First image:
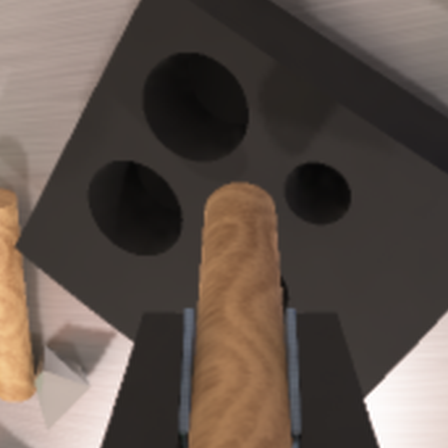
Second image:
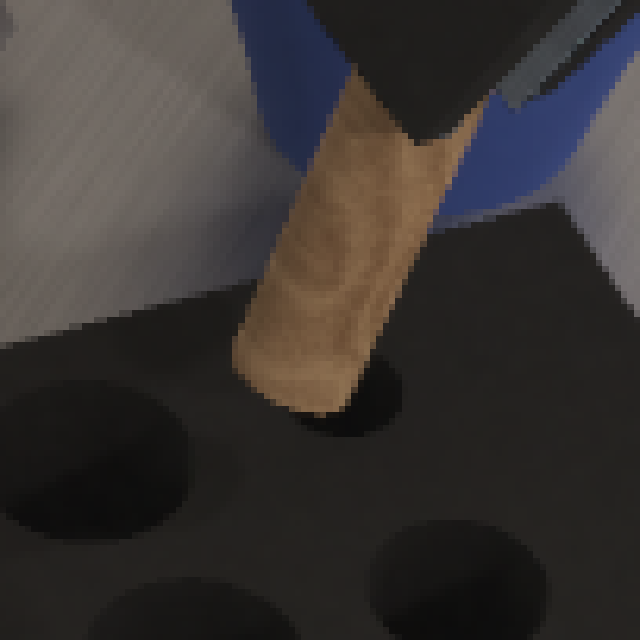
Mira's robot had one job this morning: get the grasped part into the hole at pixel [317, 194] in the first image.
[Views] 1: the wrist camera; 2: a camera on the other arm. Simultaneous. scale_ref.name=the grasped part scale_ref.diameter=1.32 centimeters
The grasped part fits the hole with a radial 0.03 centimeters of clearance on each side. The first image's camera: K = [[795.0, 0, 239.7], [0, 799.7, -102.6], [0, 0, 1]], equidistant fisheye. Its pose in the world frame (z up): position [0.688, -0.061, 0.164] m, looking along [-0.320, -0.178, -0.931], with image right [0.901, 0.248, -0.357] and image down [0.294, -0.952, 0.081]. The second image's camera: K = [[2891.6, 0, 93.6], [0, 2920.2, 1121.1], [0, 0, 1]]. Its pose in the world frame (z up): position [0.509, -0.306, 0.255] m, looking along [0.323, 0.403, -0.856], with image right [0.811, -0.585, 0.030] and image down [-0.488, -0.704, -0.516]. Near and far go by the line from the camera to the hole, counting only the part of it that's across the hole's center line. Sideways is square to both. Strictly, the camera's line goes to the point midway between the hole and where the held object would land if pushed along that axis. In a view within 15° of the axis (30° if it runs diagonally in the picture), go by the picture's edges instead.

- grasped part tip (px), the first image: (240, 212)
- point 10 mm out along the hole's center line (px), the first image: (302, 216)
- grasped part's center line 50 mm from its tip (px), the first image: (240, 406)
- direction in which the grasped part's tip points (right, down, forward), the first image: [0.00, -0.19, 0.98]
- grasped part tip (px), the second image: (290, 373)
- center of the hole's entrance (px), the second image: (341, 390)
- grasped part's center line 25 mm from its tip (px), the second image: (386, 160)
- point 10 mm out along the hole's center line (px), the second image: (351, 321)
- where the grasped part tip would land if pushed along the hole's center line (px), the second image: (280, 453)
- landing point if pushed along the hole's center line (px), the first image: (260, 187)
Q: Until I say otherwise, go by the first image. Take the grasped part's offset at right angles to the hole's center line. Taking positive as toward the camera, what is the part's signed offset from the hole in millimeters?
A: -6.4 mm
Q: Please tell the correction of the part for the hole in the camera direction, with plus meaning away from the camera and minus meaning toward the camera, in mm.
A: -6.4 mm
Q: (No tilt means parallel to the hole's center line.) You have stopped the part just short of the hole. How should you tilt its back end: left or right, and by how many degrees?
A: Left, 20.9°
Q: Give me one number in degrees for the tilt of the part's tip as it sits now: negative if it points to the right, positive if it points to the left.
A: +20.9°
